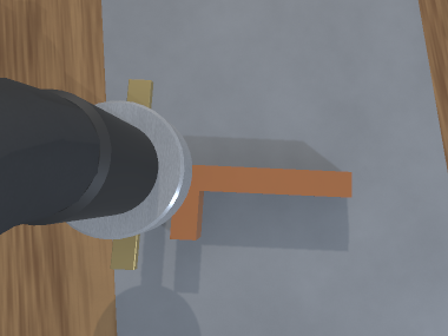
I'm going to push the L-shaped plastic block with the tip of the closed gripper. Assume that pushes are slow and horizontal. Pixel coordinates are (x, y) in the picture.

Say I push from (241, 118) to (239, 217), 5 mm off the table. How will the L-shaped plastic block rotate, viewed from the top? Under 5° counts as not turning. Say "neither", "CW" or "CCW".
CCW
